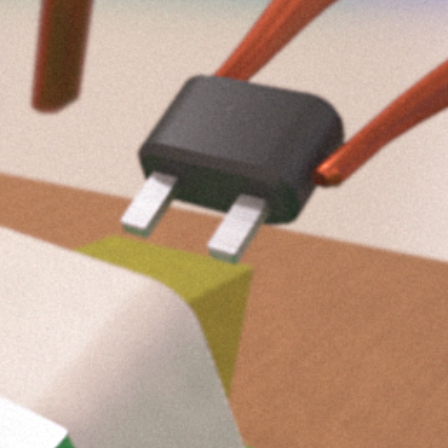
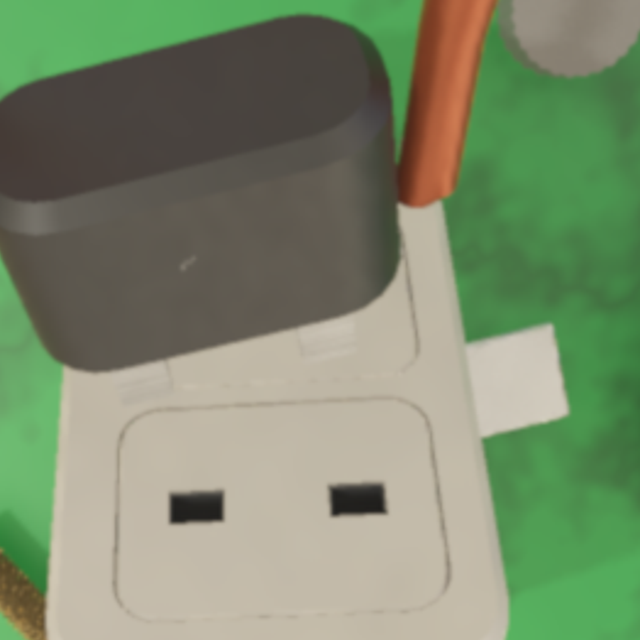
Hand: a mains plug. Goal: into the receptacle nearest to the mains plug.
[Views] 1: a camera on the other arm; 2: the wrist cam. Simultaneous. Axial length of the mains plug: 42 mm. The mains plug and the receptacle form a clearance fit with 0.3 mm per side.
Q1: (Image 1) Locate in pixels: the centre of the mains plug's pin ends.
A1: (176, 243)
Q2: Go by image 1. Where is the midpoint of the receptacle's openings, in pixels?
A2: (111, 334)
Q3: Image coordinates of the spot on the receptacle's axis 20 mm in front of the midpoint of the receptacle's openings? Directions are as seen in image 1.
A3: (168, 271)
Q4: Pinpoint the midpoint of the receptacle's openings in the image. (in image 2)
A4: (276, 503)
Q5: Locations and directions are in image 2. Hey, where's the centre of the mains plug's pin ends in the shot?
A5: (237, 368)
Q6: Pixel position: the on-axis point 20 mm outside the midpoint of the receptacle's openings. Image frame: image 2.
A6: (272, 410)
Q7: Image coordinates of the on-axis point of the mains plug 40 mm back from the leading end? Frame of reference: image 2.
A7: (174, 121)
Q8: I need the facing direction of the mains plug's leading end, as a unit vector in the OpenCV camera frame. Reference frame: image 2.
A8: [0.18, 0.48, 0.86]
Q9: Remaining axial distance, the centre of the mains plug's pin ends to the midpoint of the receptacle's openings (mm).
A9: 27.9 mm
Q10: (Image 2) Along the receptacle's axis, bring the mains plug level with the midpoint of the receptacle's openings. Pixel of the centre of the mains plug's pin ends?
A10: (247, 503)
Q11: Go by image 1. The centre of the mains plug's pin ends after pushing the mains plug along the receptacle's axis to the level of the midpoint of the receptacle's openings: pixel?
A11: (97, 329)
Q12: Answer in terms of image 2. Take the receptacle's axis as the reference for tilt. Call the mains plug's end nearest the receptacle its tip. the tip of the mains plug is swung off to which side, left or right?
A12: right
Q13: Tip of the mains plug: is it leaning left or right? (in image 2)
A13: Right.
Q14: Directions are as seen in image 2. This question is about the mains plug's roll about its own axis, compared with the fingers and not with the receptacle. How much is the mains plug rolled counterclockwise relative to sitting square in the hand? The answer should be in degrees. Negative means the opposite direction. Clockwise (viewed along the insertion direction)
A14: 9
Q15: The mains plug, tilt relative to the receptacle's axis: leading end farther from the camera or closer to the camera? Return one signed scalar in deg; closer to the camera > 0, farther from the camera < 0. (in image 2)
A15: -6
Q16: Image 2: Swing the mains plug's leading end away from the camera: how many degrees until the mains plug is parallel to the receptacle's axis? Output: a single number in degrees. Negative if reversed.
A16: -6
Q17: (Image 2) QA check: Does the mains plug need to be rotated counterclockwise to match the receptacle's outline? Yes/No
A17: No
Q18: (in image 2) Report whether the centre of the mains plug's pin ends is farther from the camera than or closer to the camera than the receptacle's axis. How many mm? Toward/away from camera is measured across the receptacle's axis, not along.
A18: Farther, 0.3 mm
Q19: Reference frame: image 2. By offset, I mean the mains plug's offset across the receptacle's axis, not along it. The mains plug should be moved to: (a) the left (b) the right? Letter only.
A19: b
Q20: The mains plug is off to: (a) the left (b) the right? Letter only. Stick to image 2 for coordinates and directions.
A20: a
